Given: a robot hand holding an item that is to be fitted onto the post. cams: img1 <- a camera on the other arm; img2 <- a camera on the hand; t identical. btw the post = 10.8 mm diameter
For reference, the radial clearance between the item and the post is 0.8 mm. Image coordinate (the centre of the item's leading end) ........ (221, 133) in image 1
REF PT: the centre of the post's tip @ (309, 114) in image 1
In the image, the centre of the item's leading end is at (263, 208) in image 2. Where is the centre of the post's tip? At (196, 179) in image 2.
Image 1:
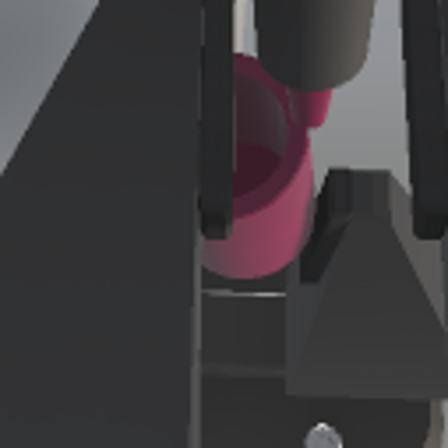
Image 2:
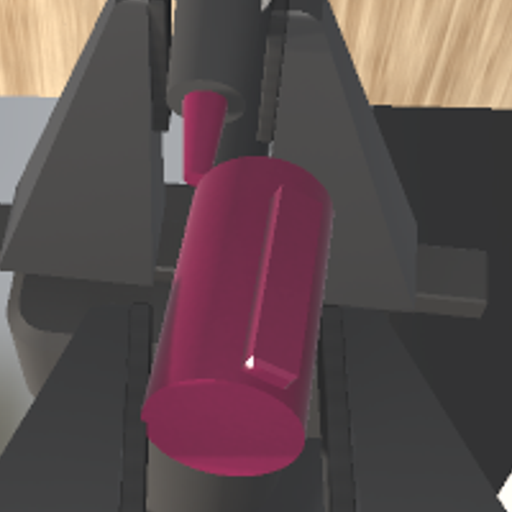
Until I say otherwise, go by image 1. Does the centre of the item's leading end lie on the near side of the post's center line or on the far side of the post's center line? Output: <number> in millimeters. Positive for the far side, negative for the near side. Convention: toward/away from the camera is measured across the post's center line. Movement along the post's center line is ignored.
0

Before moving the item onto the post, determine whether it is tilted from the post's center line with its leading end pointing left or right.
left

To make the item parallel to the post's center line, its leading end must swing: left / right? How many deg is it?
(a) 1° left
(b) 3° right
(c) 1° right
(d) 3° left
b

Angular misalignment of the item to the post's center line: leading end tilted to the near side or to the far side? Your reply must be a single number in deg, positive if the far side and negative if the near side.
-19

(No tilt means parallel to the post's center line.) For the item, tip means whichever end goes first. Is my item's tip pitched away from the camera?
No.
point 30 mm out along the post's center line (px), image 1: (302, 276)
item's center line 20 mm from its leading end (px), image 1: (236, 182)
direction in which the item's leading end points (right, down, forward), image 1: [-0.06, -0.35, -0.93]
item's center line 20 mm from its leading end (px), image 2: (238, 340)
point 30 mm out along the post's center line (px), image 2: (165, 425)
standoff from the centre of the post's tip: 3 mm
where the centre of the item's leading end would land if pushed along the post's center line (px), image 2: (265, 187)
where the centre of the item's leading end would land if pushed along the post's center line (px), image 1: (220, 116)

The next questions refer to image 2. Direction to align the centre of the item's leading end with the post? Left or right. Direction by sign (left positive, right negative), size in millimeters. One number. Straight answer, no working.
8

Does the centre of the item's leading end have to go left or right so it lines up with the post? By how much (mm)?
left, 8 mm
